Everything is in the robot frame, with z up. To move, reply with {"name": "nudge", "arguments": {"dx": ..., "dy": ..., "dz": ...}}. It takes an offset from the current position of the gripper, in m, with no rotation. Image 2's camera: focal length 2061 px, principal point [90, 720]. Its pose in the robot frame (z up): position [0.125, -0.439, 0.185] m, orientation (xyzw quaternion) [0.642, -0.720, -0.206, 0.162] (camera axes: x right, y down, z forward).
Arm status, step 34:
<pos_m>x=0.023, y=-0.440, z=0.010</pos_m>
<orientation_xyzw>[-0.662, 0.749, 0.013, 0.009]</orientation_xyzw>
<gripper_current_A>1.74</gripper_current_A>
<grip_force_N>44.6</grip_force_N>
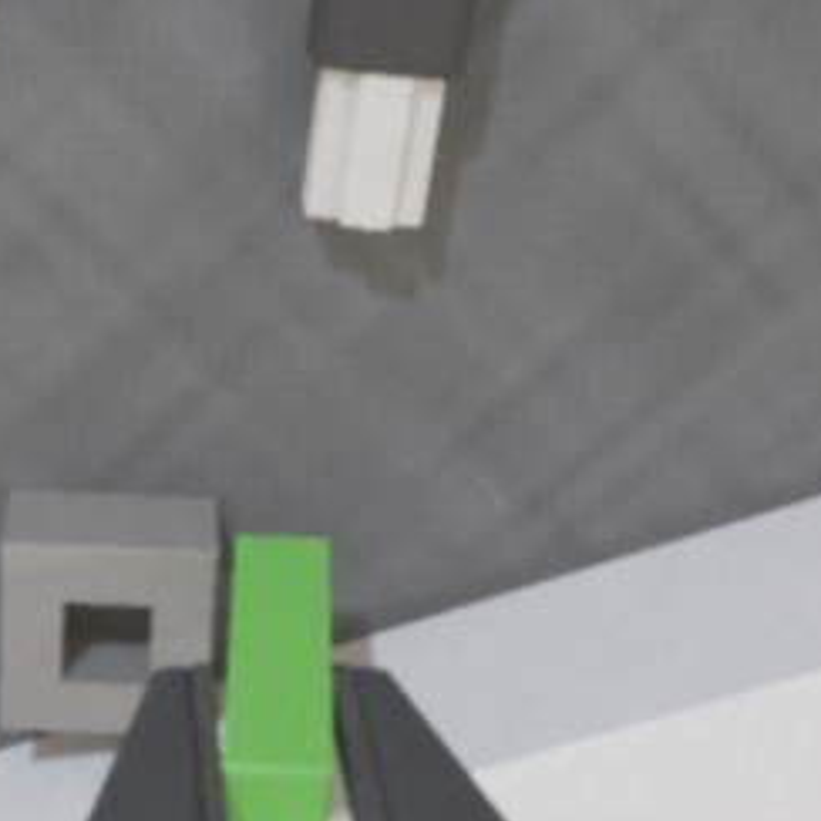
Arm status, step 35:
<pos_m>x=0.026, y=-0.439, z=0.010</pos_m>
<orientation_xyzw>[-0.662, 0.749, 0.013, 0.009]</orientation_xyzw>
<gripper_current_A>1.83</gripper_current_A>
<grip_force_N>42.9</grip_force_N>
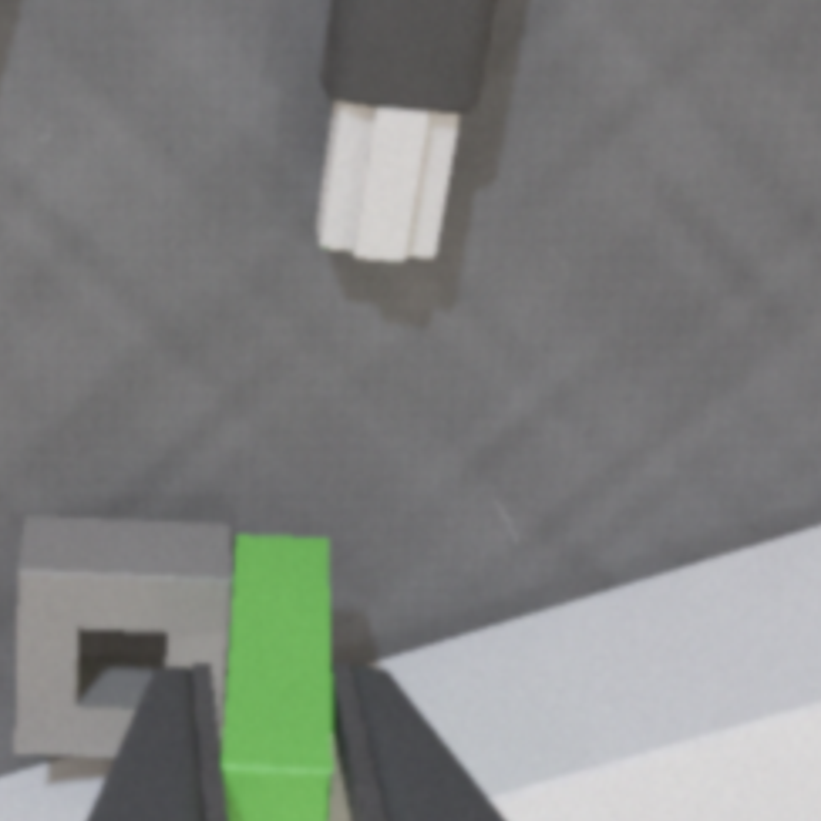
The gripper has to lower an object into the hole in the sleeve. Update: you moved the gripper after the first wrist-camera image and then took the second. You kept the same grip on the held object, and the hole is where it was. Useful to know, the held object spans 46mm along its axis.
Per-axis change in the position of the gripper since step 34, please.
x=0.003, y=0.001, z=0.000

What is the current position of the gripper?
x=0.026, y=-0.439, z=0.010

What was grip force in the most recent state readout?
42.9 N
